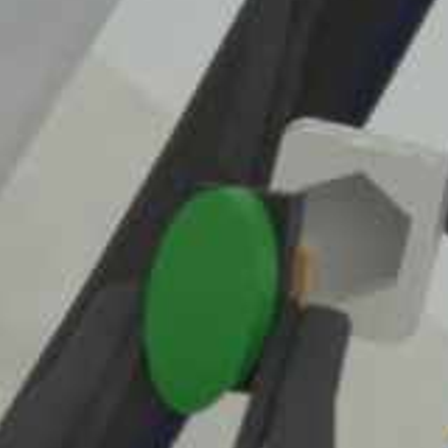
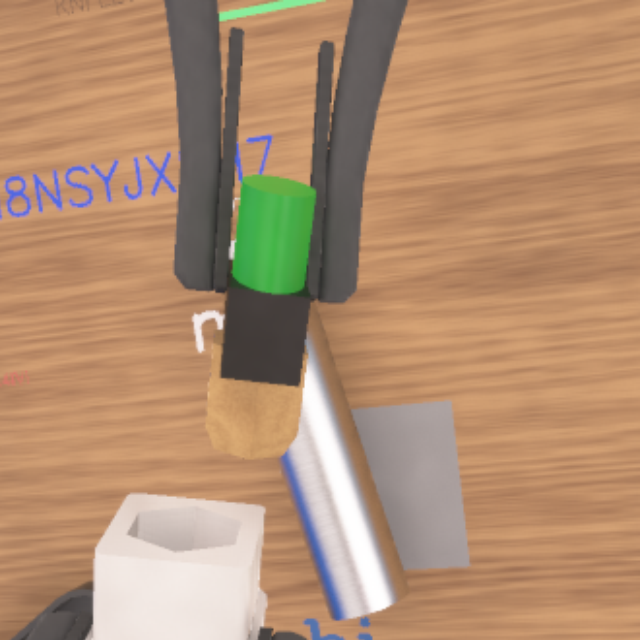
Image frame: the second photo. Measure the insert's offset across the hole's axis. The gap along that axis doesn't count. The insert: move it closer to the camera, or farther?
Closer
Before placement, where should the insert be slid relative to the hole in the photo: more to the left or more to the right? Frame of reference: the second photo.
It should be slid more to the left.
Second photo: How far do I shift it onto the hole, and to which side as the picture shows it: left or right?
8.4 mm to the left
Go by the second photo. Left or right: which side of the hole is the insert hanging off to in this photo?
right
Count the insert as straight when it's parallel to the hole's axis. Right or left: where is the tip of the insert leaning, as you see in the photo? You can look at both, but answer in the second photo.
left
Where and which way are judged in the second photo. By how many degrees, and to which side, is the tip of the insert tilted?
2° to the left
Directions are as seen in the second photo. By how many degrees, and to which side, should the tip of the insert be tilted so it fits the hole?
2° to the right
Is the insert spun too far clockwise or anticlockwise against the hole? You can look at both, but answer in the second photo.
anticlockwise
